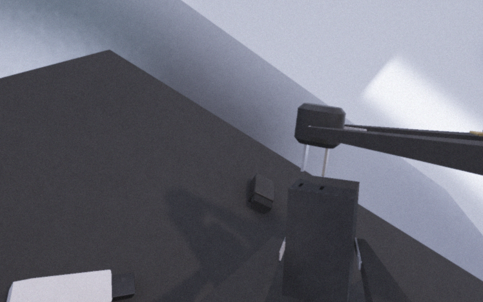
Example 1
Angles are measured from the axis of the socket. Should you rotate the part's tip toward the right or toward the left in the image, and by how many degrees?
Toward the right, 4°
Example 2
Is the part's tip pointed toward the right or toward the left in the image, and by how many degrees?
Toward the left, 4°
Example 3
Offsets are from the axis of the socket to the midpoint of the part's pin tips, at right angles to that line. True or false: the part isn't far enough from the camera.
False
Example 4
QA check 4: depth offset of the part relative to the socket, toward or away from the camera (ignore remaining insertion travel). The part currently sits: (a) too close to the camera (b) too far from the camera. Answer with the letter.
b
